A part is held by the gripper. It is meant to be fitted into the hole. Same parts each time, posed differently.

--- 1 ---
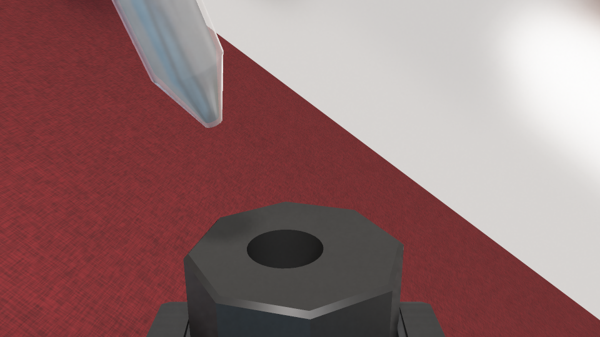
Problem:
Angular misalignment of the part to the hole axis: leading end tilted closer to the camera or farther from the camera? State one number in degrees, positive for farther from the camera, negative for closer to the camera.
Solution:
7.9

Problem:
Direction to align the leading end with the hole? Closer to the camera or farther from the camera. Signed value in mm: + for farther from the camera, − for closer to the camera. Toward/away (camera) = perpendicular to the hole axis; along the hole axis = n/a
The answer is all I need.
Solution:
2.9
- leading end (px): [213, 122]
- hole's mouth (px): [285, 247]

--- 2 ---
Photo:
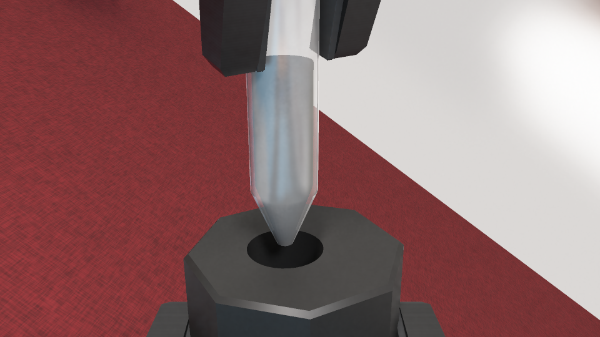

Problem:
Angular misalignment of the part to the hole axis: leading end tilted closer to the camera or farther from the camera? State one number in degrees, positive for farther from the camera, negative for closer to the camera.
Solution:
0.0

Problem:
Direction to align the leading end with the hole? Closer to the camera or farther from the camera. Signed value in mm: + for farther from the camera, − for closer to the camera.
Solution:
0.0
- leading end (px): [285, 241]
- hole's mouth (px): [285, 247]

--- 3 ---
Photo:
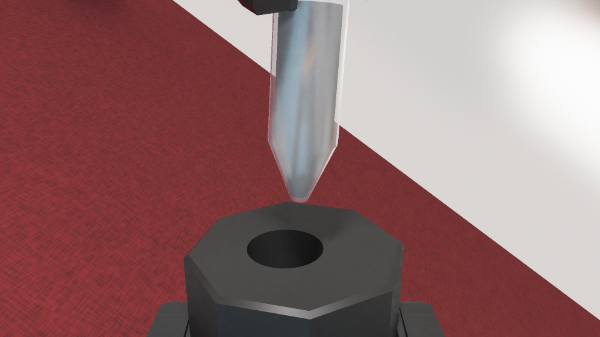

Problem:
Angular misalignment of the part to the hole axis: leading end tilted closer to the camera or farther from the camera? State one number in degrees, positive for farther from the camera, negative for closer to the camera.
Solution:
-2.6

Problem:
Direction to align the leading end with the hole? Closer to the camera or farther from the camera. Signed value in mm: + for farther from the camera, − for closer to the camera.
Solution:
1.0
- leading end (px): [299, 199]
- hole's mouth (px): [285, 247]

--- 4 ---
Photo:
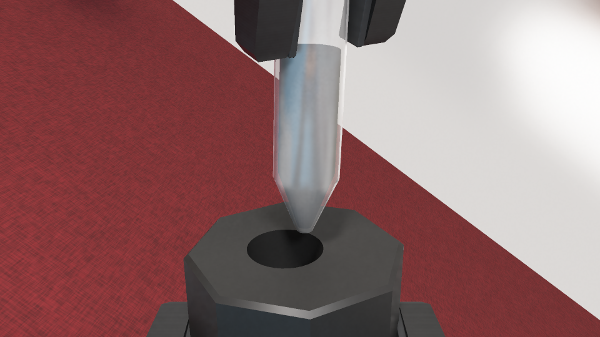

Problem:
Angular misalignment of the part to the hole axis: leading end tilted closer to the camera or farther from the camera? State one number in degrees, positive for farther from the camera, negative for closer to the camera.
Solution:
-1.3

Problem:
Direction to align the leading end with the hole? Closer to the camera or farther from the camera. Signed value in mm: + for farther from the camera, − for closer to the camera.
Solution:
-1.9
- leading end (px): [304, 229]
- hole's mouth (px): [285, 247]

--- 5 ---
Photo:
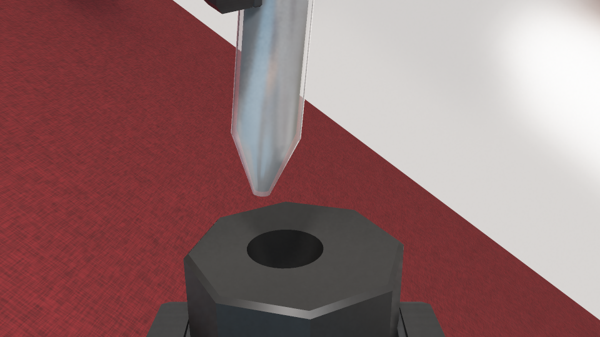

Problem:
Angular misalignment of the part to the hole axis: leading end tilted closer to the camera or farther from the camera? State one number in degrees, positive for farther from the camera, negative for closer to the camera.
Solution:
-4.4

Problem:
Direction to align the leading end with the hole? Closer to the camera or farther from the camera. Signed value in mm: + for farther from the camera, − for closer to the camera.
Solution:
0.5
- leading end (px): [261, 193]
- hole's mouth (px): [285, 247]

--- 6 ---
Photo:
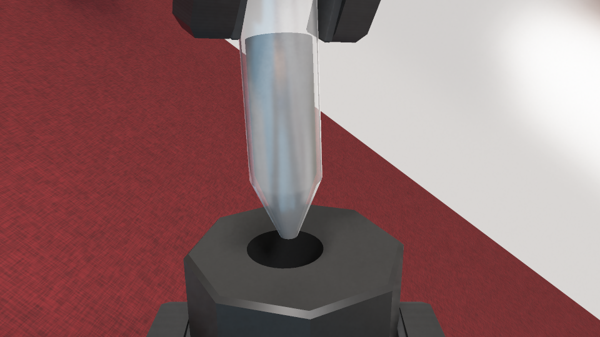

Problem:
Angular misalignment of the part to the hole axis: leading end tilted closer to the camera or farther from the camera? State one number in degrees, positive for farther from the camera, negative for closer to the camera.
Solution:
-0.5

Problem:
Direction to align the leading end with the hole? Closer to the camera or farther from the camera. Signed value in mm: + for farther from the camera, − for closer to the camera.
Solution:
6.2
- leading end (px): [288, 234]
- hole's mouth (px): [285, 247]

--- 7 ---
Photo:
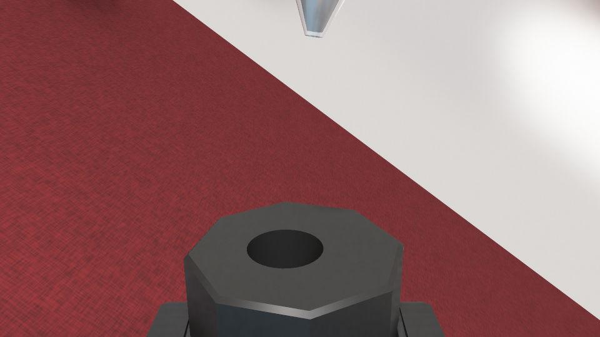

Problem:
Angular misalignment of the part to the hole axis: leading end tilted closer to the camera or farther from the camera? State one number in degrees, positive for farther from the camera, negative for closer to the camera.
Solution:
-5.7

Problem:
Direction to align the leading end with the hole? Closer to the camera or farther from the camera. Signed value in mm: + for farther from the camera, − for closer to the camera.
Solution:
-1.2
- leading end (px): [314, 36]
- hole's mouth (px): [285, 247]

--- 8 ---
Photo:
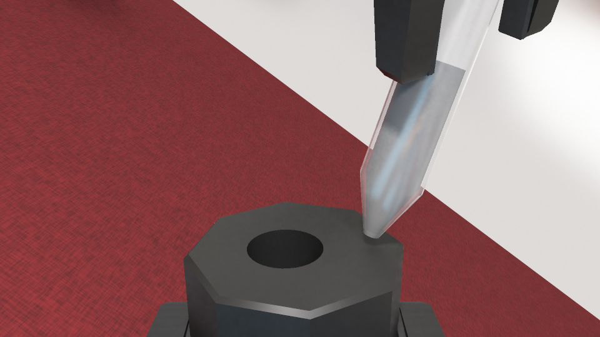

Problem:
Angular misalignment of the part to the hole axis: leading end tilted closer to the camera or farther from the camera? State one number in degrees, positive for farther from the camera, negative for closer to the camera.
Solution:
-8.0

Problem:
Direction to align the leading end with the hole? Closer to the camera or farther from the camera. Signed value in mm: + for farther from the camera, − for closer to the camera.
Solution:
-2.3
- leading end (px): [371, 234]
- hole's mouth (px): [285, 247]
